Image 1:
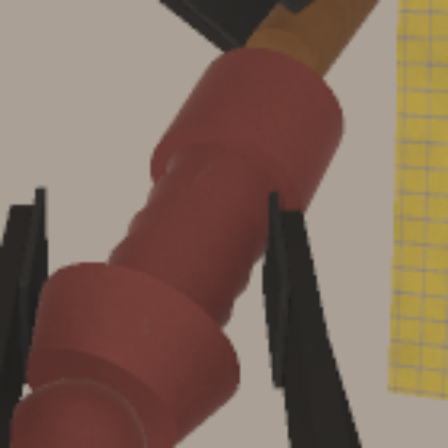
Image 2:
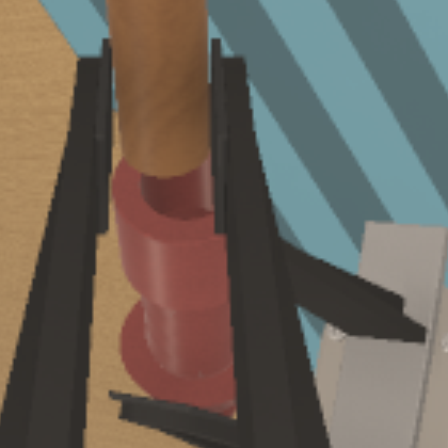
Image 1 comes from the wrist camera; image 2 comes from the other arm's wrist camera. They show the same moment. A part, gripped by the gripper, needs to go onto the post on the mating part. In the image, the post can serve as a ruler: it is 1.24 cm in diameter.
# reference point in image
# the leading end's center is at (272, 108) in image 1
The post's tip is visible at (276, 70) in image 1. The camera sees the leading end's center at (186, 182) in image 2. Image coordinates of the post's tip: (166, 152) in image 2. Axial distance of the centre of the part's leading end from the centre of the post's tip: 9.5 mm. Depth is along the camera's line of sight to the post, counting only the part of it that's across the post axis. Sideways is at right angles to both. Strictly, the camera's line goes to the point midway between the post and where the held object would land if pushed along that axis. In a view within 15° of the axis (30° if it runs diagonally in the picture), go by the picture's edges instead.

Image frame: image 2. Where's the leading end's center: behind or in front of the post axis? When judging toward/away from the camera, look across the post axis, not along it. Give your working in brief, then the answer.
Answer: Image 2: leading end at (186, 182), post at (166, 152)
Image 1: leading end at (272, 108), post at (276, 70)
Let g be the gap along the axis, d the offset away from image 2's camera, and s the offset to the right in image 2
s ≈ 2.5 mm
In image 2 it looks 4.5 mm out along the axis: 0.7 g - 0.71 d + 0.01 s = 4.5
In image 1 it looks 2.8 mm across the axis (right is positive): 0.99 d - 0.14 s = 2.8
Solving: g = 9.6 mm, d = 3.2 mm
So: Behind

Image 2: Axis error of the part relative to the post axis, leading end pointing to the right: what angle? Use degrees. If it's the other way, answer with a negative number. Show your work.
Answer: Leading end at (186, 182)
50 mm back along its center line: (197, 355)
If it were straight, that would be at (197, 379)
The difference has a component of 1.5 px to the right
At about 5.83 px/mm, that's 1.5 / 5.83 = 0.3 mm
Its rear end leans asin(0.3 / 50) = 0° that way
So: 0
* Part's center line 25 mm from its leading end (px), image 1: (203, 229)
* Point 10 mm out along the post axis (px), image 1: (246, 109)
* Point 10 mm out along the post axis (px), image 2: (170, 201)
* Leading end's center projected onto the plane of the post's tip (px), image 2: (183, 135)
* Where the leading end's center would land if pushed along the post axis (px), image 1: (300, 70)
